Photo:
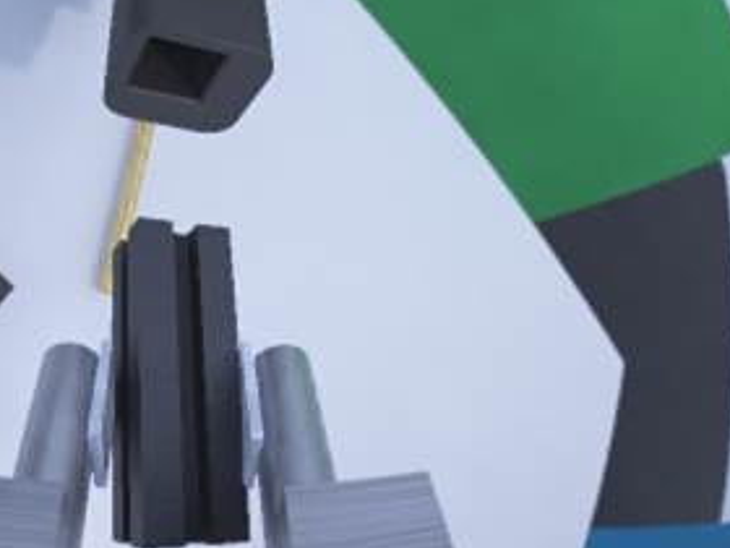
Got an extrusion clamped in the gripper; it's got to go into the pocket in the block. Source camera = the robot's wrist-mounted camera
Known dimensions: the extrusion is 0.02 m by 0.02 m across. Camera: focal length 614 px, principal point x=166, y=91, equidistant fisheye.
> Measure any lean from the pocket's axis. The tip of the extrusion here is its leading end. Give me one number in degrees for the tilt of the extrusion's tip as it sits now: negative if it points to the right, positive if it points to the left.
+3°
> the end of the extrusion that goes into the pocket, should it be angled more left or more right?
right
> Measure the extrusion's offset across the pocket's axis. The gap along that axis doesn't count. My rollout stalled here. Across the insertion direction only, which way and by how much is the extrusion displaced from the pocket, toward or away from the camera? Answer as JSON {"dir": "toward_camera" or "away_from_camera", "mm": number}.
{"dir": "away_from_camera", "mm": 2.8}
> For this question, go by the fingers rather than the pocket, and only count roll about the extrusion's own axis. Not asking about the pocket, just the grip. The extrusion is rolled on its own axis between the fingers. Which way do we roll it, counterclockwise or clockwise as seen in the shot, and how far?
Counterclockwise, 20°
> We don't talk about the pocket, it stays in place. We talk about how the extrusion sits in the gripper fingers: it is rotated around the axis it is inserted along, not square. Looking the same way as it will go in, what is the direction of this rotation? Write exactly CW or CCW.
CW
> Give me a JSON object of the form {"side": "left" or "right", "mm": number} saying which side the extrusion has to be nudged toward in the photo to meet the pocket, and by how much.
{"side": "right", "mm": 1.0}
